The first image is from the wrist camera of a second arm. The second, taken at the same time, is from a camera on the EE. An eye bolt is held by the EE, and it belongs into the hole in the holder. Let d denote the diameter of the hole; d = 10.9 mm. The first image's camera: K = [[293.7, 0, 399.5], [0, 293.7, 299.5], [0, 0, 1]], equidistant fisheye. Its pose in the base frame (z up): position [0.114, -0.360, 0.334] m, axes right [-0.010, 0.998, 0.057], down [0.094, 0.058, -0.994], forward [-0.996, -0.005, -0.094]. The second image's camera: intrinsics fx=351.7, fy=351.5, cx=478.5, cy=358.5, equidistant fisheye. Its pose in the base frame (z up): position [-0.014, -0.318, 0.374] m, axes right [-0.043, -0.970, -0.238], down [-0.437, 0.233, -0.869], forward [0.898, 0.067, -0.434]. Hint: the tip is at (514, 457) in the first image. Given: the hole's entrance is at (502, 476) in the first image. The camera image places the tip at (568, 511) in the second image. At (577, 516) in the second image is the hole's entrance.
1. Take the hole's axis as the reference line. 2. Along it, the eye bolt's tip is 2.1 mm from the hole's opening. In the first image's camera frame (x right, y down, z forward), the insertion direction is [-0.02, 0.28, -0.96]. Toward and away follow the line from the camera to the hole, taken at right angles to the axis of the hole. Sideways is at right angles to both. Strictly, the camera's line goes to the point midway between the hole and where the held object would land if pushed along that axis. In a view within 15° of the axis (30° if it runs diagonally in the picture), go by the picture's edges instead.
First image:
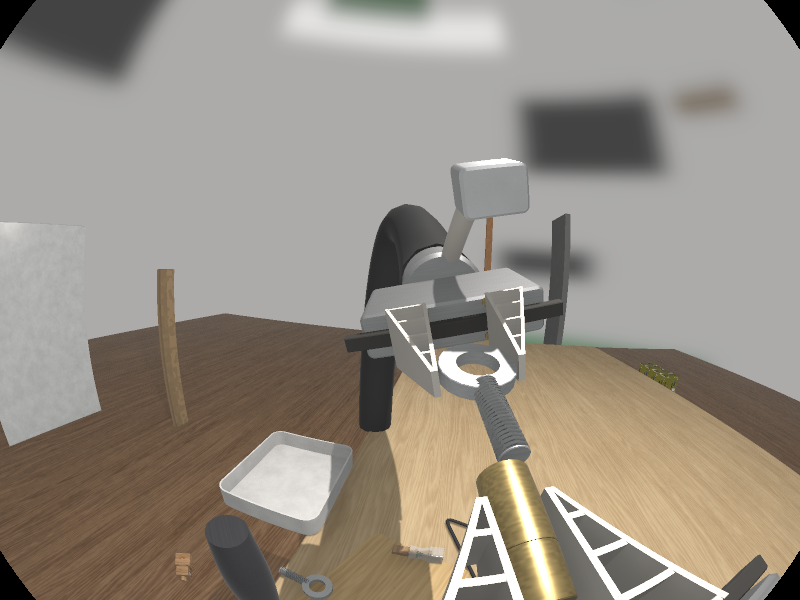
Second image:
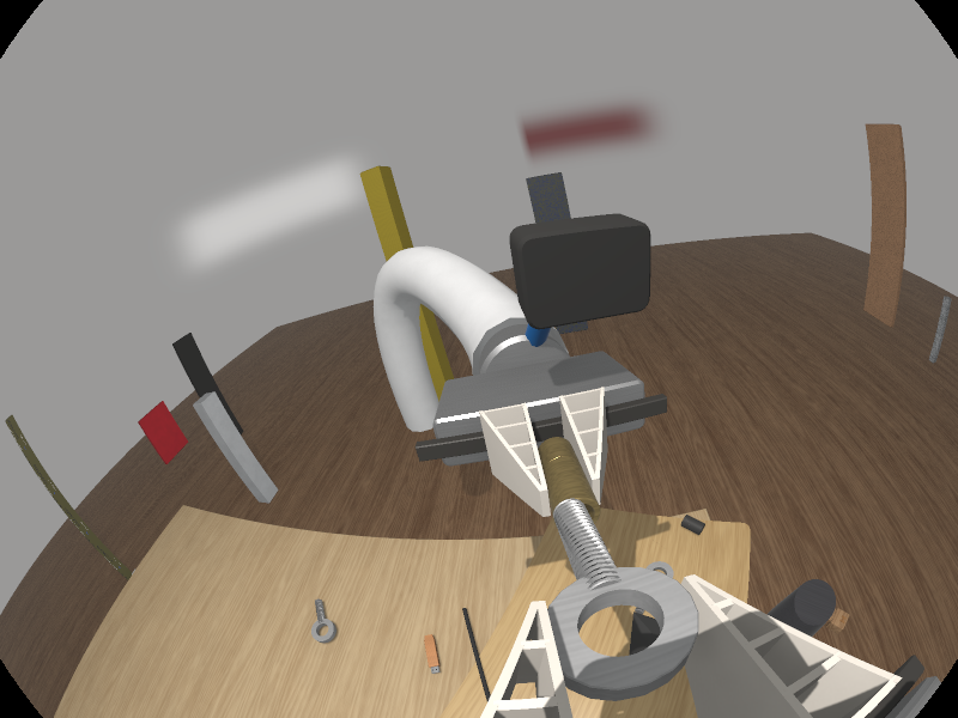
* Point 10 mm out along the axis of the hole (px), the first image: (494, 452)
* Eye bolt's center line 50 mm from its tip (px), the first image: (473, 362)
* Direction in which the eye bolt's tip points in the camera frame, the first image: [0.03, 0.35, -0.94]
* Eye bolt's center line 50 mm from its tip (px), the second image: (628, 648)
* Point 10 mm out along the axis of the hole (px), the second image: (585, 538)
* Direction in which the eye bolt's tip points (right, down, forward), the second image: [-0.03, -0.18, 0.98]
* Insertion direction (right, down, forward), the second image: [0.00, -0.27, 0.96]
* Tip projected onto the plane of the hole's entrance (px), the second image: (567, 507)
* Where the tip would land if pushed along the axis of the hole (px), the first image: (516, 463)
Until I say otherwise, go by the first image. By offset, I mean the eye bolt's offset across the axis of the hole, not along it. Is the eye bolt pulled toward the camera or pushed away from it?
pulled
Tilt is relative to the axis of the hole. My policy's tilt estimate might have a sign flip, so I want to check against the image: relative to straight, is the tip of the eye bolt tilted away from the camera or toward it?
The tip is tilted away from the camera.
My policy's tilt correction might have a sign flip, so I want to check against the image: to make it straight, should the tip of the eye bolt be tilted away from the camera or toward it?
The tip should be tilted toward the camera.
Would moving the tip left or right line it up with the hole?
Left
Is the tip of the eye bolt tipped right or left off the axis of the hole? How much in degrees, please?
Right, 1 deg
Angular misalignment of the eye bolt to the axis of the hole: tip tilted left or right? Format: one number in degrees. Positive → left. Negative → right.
-1
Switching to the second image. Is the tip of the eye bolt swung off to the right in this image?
No.
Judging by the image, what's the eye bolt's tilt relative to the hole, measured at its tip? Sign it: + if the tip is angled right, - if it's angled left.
-4°
